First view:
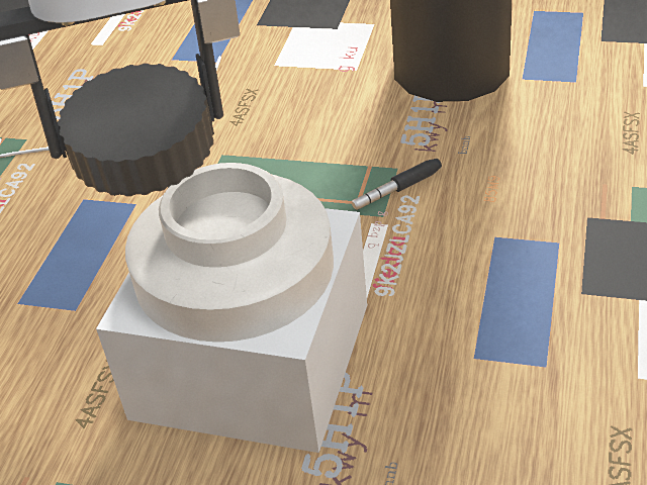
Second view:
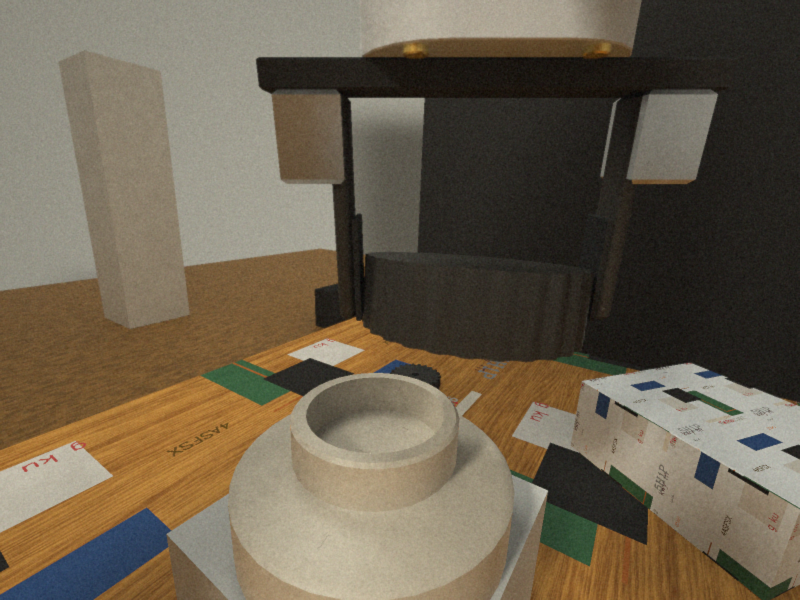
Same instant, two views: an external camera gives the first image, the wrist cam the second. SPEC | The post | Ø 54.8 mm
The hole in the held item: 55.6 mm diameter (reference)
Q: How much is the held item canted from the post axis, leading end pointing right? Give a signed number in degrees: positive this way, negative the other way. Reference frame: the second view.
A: -1.6
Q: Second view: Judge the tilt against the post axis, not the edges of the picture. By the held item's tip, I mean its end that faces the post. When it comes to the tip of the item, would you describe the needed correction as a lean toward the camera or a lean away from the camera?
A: Away
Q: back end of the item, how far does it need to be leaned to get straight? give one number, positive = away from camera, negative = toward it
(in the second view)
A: -5.6°
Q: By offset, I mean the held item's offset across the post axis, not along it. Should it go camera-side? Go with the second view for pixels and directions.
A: No.
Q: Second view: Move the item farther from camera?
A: Yes
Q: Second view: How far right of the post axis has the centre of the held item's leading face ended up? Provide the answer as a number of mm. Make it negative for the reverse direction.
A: 26.7
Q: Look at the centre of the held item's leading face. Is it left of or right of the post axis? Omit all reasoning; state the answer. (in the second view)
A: Right
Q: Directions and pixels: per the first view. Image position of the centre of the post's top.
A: x=220, y=199
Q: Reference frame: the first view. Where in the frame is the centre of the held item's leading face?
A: x=142, y=145
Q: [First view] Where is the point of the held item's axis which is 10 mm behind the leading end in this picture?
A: x=137, y=126
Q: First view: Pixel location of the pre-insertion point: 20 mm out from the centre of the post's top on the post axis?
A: x=213, y=163
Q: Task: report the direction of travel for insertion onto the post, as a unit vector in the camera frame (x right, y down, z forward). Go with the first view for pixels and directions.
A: [0.09, 0.74, 0.67]
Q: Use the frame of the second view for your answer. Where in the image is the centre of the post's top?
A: x=376, y=408
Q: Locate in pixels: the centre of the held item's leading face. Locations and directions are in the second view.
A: x=467, y=326
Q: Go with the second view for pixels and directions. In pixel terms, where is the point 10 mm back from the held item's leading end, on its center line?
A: x=470, y=292
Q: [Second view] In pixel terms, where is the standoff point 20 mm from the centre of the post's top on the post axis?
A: x=377, y=352
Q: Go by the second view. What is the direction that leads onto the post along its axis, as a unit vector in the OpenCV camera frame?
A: [-0.03, 0.96, 0.27]
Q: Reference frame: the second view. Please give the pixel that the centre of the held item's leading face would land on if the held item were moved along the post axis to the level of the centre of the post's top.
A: x=459, y=426
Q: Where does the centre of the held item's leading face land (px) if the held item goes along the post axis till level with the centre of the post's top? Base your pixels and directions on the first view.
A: x=157, y=205
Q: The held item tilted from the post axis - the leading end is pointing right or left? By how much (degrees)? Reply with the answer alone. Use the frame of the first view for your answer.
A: Right, 1.4 degrees
